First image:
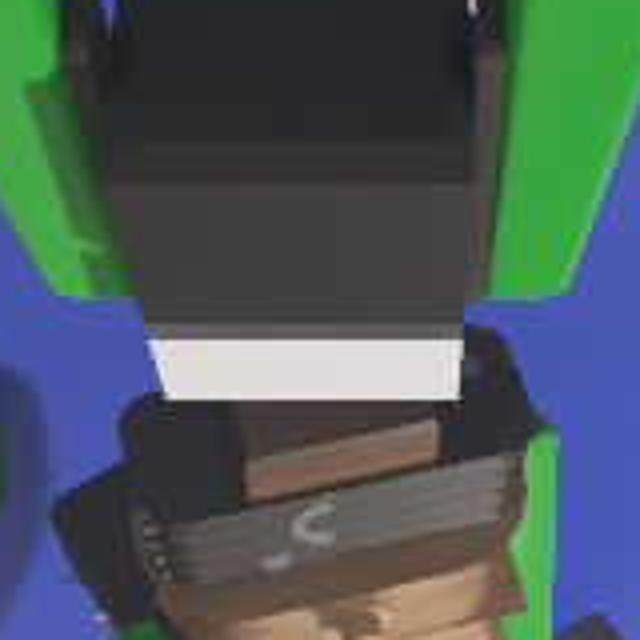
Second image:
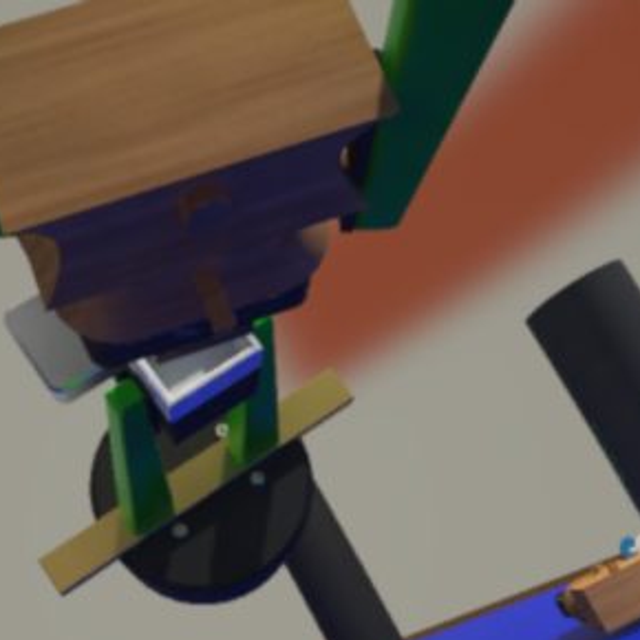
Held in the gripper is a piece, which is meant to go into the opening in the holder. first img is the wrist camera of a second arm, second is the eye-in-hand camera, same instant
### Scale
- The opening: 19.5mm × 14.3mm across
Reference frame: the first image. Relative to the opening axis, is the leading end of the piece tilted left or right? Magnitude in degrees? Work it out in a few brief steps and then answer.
Leading end at (325, 381)
50 mm back along its center line: (337, 609)
If it were straight, that would be at (348, 614)
The difference has a component of 10.2 px left
At about 7.26 px/mm, that's 10.2 / 7.26 = 1.4 mm
Its tail end leans asin(1.4 / 50) = 2° that way, so its leading end points right
=> 2° right
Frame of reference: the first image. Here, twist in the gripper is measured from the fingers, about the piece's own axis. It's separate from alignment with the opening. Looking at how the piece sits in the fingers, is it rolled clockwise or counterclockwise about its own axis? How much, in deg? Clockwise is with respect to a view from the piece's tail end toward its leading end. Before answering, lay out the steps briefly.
Across its leading end, its midline runs from (232, 401) to (416, 361)
Square in the fingers, that would run from (245, 427) to (403, 336)
So it's rolled about 19° counterclockwise
=> 19° counterclockwise
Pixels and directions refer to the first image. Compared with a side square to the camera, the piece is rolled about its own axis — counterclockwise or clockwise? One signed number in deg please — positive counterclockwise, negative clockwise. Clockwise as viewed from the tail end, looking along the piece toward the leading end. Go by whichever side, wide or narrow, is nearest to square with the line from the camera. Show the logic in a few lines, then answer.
Across its leading end, its midline runs from (232, 401) to (416, 361)
Square to the camera, that would run from (230, 384) to (419, 377)
So it's rolled about 12° clockwise
=> -12
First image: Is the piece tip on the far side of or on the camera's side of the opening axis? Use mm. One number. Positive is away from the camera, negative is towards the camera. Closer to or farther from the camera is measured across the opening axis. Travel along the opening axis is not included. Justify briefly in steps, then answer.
The first image: leading end at (325, 381), opening at (314, 306)
The second image: leading end at (194, 319), opening at (191, 344)
Let g be the gap along the axis, d the offset away from the first image's camera, and s the offset to the right in the first image
s ≈ 0.2 mm
In the first image it looks 6.5 mm out along the axis: 0.64 g - 0.77 d = 6.5
In the second image it looks 1.0 mm across the axis (right is positive): 0.41 d + 0.91 s = 1.0
Solving: g = 12.6 mm, d = 2.0 mm
=> 2.0
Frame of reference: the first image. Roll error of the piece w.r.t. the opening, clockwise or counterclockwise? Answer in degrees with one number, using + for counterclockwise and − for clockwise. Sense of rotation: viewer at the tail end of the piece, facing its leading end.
-15
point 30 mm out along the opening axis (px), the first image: (334, 498)
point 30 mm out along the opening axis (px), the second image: (183, 252)
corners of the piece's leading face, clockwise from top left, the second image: (137, 303), (227, 274), (250, 334), (159, 364)
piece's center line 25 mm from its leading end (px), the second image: (185, 234)
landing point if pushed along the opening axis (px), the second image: (196, 350)
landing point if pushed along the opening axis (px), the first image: (316, 288)
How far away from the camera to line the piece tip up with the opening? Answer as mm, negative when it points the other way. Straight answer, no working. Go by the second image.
1.5
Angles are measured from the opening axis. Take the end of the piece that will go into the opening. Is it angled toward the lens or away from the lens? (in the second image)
Away from the lens
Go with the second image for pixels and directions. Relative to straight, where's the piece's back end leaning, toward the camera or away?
It's leaning toward the camera.
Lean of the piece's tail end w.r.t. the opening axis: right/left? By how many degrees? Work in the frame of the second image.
1° left
